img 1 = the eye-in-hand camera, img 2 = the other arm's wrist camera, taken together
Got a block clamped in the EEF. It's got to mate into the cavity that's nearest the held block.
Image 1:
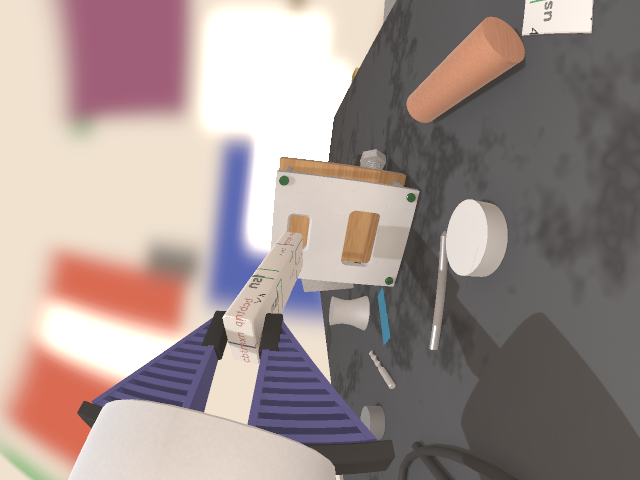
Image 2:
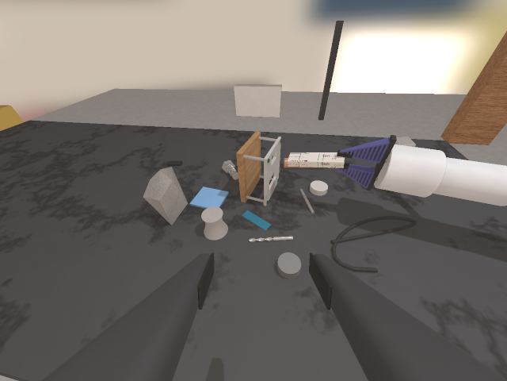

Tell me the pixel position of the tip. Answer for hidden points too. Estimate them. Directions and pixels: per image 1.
(293, 250)
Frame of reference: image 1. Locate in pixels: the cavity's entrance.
(298, 233)
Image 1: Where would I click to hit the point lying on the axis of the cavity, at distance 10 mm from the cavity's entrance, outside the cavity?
(297, 239)
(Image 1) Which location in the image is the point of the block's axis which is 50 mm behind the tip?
(267, 295)
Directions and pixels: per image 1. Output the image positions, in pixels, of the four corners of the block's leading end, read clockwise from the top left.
(283, 232), (301, 233), (302, 267), (285, 265)
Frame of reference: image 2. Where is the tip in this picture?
(289, 159)
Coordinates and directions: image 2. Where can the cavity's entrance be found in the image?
(273, 157)
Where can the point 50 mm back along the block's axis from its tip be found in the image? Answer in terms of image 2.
(321, 159)
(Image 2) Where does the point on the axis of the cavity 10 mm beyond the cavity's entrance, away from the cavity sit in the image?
(279, 158)
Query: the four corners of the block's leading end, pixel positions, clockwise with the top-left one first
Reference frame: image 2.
(290, 152), (291, 158), (288, 166), (287, 161)
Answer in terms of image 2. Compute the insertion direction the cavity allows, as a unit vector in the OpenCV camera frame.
[-0.93, -0.22, 0.30]
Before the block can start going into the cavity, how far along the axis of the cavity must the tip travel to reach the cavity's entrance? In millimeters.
26 mm
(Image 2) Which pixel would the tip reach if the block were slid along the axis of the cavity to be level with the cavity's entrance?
(273, 156)
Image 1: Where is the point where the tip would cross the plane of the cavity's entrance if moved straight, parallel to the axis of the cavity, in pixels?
(295, 233)
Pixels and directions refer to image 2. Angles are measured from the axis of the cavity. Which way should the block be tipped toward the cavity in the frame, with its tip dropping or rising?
rising
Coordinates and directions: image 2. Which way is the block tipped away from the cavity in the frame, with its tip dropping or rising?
dropping
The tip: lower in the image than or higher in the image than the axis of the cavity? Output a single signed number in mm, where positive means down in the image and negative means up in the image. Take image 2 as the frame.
-2
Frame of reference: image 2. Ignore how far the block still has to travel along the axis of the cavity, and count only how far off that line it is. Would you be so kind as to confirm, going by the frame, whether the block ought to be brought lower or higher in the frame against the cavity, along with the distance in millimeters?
Lower, 2 mm
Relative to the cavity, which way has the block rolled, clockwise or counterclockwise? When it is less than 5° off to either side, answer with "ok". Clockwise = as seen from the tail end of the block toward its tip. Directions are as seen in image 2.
counterclockwise
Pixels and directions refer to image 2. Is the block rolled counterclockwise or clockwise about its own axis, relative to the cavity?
counterclockwise
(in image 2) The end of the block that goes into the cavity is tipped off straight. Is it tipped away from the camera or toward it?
away
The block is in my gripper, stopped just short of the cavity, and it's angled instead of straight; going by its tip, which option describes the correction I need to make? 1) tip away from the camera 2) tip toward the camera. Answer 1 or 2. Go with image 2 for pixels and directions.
2
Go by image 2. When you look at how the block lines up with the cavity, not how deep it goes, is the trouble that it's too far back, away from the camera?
No
